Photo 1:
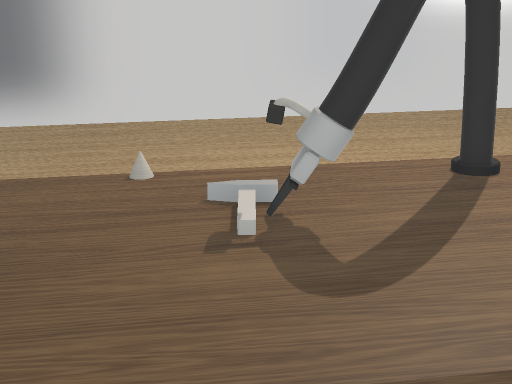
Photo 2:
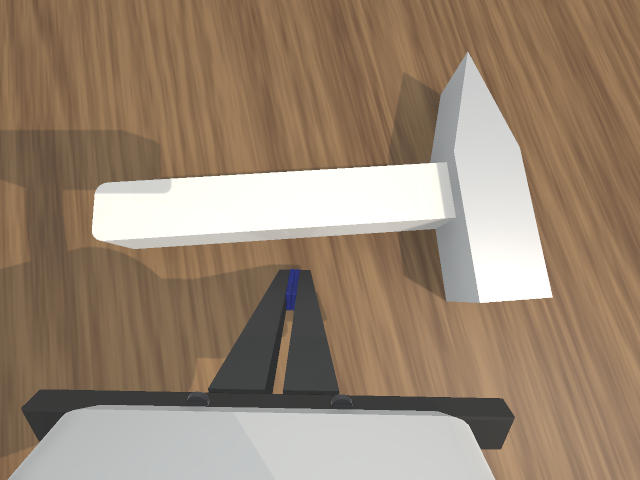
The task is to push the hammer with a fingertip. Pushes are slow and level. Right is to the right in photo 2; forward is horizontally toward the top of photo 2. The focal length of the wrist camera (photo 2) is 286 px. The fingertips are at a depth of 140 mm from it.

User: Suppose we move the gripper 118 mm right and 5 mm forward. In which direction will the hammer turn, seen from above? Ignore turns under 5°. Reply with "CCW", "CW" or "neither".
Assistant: CCW

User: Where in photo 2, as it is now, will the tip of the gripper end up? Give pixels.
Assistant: [530, 267]

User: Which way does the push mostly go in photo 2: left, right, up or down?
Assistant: right

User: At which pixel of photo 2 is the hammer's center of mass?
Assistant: [459, 201]

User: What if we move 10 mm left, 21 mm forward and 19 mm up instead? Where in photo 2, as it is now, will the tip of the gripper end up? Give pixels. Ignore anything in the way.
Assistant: [270, 226]

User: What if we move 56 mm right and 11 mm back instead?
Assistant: [409, 298]

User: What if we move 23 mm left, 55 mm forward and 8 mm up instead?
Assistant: [248, 163]
